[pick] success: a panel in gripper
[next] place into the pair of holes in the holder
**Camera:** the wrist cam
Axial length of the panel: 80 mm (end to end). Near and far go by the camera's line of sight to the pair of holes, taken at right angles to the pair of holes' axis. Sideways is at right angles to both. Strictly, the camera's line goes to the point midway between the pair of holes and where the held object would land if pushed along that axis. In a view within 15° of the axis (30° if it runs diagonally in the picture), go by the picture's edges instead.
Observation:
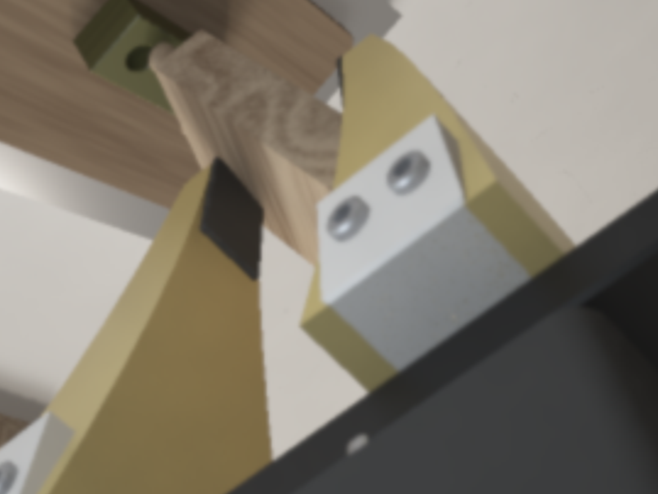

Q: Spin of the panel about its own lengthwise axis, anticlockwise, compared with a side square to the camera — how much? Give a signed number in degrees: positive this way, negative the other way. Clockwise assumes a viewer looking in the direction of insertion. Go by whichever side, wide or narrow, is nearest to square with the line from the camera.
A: -21
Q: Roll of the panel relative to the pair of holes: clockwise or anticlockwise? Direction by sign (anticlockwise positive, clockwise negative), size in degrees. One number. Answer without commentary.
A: -26
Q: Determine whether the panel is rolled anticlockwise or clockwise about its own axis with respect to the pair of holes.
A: Clockwise
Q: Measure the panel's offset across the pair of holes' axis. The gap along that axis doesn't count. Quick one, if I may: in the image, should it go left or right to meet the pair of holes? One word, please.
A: right
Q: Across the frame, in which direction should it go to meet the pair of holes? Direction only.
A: right
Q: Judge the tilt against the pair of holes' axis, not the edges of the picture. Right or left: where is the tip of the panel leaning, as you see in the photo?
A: left
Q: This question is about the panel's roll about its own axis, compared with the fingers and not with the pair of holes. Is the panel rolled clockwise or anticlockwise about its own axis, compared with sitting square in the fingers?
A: Clockwise
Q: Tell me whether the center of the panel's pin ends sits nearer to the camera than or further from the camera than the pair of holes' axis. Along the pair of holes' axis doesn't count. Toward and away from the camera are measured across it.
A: Further
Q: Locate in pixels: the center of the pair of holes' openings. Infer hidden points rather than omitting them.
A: [174, 77]
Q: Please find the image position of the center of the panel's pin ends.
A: [175, 89]
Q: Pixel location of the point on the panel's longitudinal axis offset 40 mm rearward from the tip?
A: [287, 167]
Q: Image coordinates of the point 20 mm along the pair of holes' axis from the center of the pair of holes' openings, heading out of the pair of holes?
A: [209, 127]
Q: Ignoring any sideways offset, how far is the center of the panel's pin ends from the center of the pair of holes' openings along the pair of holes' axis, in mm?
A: 1.6 mm
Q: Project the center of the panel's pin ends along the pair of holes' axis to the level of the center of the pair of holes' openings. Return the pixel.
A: [173, 85]
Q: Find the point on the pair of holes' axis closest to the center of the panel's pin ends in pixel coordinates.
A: [176, 81]
